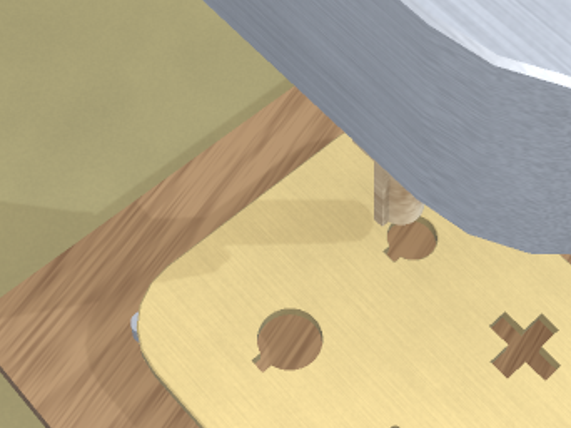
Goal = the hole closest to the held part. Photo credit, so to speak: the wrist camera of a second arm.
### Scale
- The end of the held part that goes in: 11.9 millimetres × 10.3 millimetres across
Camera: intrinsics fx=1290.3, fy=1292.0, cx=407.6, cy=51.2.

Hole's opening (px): [412, 236]
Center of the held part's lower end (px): [400, 204]
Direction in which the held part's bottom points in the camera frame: [-0.03, 0.55, 0.84]
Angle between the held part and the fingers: 0 degrees
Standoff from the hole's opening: 7.5 mm
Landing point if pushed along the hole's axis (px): [397, 220]
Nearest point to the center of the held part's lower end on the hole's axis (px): [416, 220]
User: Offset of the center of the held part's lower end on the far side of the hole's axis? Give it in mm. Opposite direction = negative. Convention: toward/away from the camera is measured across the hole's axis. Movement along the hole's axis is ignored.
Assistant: 2.9
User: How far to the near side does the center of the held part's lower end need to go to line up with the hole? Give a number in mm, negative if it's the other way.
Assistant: 2.9
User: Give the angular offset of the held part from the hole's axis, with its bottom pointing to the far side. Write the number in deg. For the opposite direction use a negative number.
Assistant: 3
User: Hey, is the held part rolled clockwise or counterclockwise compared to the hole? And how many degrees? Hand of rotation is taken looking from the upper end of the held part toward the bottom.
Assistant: 0 degrees
